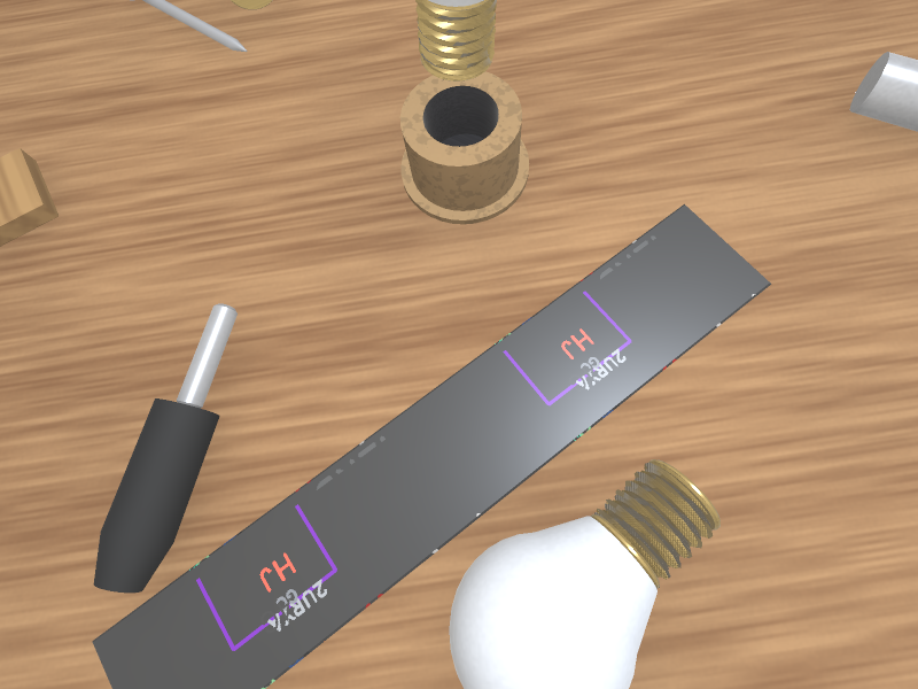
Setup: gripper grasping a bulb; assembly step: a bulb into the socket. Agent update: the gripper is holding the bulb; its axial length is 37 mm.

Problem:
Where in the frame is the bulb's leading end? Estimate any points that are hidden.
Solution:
(456, 57)
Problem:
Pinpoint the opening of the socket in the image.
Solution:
(460, 115)
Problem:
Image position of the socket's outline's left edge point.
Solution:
(423, 118)
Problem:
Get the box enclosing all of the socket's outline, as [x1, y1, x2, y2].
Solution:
[423, 85, 498, 146]
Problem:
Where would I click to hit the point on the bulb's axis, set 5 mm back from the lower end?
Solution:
(456, 27)
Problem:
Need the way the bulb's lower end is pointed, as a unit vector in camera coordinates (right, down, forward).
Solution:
[0.00, 0.42, 0.91]
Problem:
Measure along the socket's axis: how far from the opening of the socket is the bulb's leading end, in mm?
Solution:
8 mm
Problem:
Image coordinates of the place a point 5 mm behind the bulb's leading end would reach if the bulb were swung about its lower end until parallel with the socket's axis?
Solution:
(454, 29)
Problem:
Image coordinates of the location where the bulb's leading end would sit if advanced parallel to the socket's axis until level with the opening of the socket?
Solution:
(459, 96)
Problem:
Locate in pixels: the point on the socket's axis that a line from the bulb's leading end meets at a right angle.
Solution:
(457, 77)
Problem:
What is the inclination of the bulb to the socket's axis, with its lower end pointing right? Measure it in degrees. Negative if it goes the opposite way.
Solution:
-4
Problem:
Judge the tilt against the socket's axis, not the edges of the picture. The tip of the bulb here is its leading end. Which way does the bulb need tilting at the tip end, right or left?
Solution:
Right
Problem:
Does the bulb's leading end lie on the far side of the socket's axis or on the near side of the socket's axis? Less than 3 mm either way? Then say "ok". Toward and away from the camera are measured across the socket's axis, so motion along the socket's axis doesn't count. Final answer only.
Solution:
far side
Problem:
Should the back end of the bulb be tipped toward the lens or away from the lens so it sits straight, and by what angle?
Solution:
Toward the lens, 5°
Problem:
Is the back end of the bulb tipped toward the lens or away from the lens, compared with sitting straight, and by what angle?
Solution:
Away from the lens, 5°
